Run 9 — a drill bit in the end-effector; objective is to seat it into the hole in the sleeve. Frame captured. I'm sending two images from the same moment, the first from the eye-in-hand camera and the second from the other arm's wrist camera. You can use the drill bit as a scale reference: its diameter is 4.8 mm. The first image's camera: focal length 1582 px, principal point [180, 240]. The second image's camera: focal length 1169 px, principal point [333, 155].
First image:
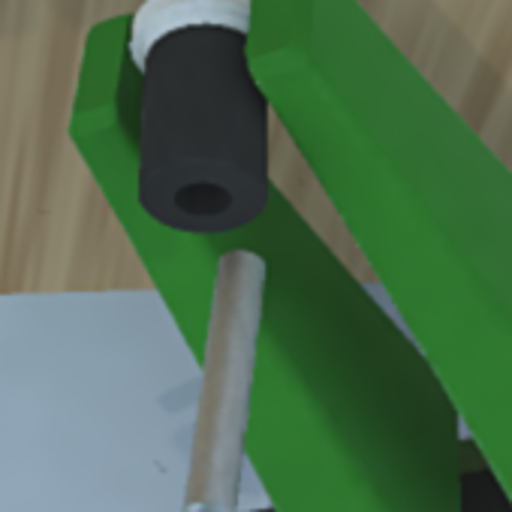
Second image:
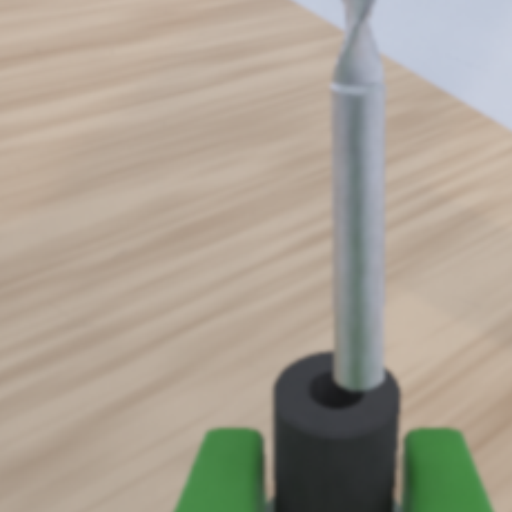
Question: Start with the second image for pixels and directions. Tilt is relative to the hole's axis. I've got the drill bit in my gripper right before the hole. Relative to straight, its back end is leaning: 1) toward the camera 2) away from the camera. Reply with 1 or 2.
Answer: 2
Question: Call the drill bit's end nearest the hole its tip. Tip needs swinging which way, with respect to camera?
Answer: Away from the camera.
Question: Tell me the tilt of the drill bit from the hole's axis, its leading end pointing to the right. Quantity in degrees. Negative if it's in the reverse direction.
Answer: 1.9
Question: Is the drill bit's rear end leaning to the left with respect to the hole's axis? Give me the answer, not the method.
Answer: yes
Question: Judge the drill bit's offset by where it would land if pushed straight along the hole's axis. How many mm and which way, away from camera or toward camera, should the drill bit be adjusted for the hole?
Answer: 5 mm away from the camera.
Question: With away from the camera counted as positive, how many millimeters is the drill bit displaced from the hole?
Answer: -5 mm
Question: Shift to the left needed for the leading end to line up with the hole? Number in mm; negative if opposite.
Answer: 2
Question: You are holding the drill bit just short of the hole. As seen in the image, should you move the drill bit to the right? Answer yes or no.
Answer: No
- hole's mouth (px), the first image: [203, 199]
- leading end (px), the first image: [242, 262]
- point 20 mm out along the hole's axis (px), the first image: [199, 373]
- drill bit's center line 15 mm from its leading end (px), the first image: [226, 383]
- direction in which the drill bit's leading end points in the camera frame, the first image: [0.13, -0.75, 0.65]
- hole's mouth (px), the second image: [336, 389]
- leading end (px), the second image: [359, 380]
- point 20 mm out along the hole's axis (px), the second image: [340, 226]
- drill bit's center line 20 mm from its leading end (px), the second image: [358, 188]
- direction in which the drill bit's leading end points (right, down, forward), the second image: [0.01, 0.93, 0.36]
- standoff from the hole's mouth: 5 mm
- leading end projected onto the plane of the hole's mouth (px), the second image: [357, 422]
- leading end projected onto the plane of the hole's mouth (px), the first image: [242, 218]
